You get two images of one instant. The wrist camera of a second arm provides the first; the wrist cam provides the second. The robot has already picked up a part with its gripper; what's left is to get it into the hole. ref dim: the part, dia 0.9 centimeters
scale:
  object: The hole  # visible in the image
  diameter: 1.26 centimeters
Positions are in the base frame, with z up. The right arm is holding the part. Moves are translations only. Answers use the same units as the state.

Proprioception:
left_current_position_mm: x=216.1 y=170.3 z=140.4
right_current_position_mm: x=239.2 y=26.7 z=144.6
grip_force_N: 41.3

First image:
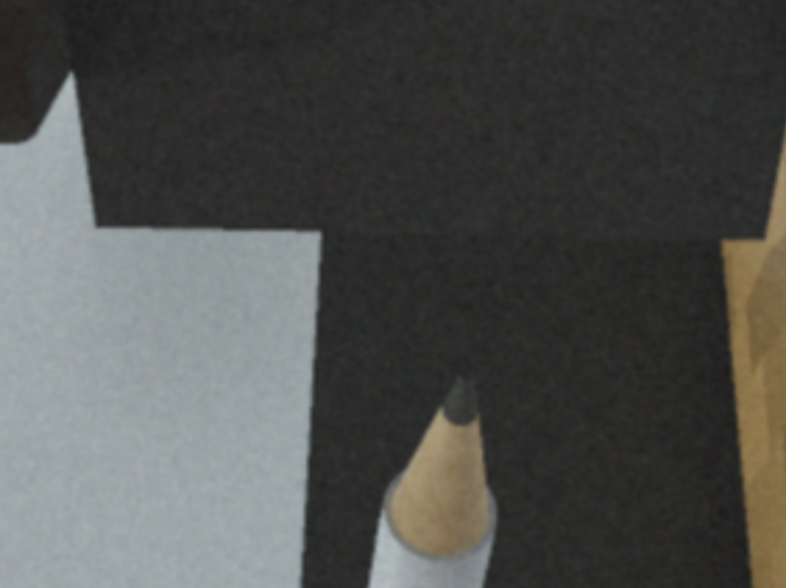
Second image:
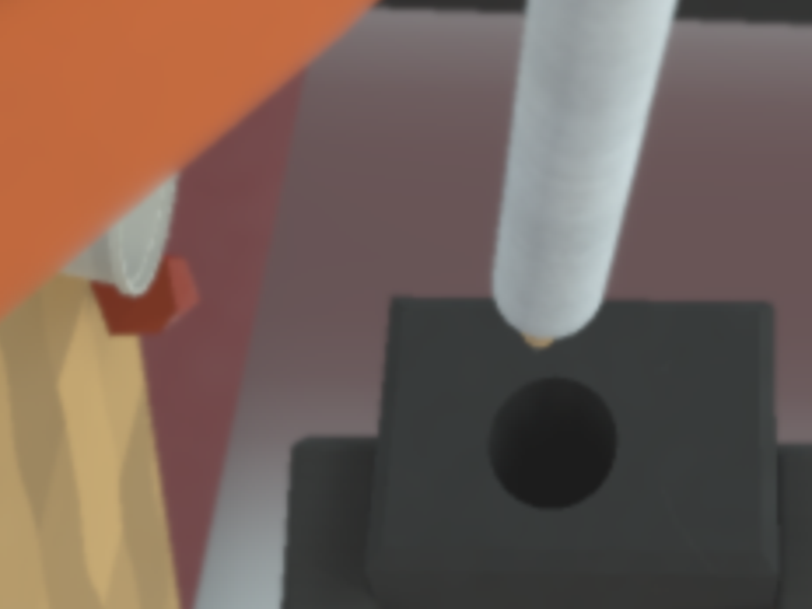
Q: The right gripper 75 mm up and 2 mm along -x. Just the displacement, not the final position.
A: x=-2.0 y=0.0 z=75.0
